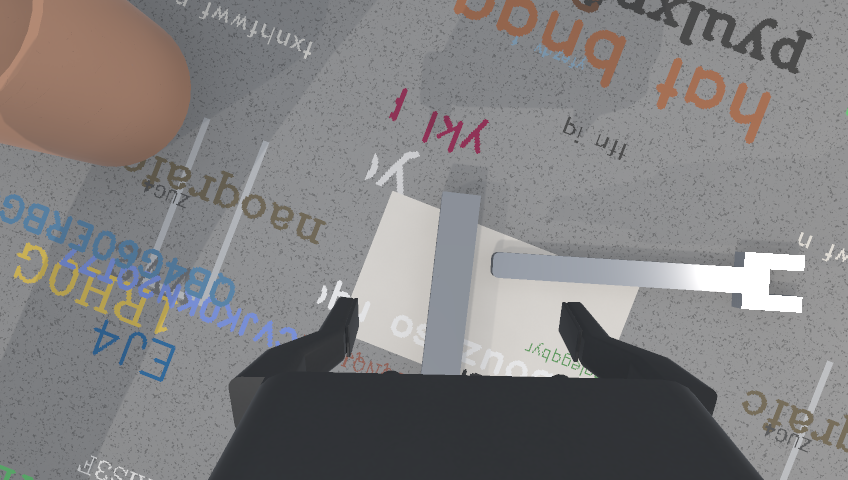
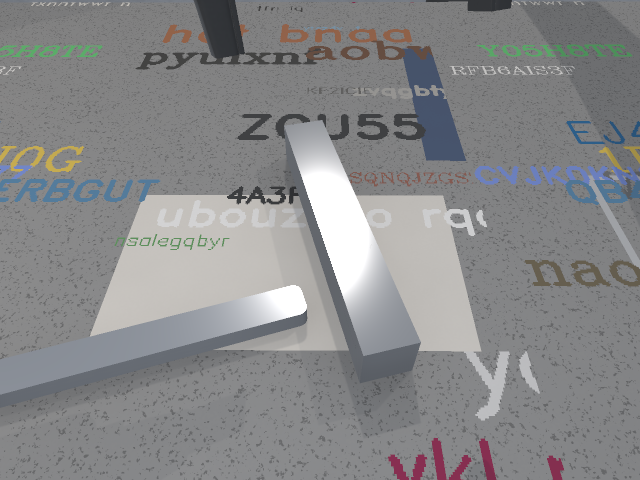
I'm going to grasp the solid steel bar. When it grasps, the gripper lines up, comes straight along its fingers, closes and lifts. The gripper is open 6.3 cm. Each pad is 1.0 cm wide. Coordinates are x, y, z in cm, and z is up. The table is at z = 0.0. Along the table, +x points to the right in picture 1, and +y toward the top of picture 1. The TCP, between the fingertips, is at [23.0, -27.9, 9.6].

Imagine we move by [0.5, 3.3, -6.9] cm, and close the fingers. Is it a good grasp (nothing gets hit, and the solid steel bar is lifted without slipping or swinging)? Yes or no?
No

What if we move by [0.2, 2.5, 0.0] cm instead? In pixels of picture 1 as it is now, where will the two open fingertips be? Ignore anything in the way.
[366, 232] and [567, 235]

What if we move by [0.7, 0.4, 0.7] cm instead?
[377, 303] and [589, 307]

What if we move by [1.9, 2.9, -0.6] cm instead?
[418, 221] and [612, 225]

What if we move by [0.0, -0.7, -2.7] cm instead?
[369, 319] and [538, 322]
